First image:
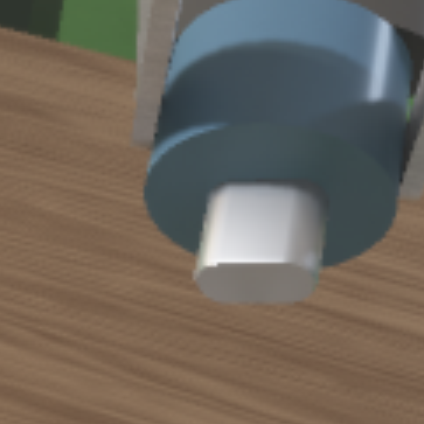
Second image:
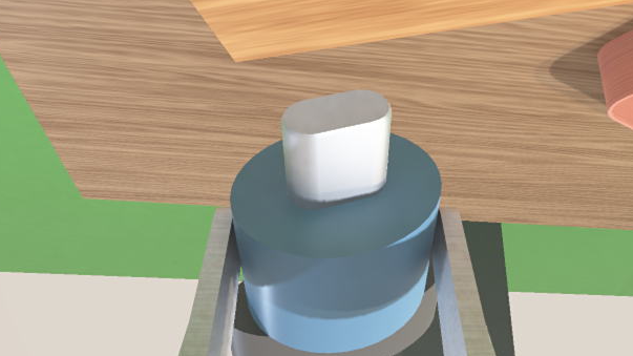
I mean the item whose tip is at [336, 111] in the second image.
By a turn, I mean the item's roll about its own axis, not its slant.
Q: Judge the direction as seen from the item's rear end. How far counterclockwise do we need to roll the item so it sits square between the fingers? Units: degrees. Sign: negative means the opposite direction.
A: 18
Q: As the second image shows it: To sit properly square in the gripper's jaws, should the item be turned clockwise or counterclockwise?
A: clockwise
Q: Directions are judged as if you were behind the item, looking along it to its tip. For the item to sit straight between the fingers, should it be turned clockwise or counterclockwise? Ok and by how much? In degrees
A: 18° counterclockwise
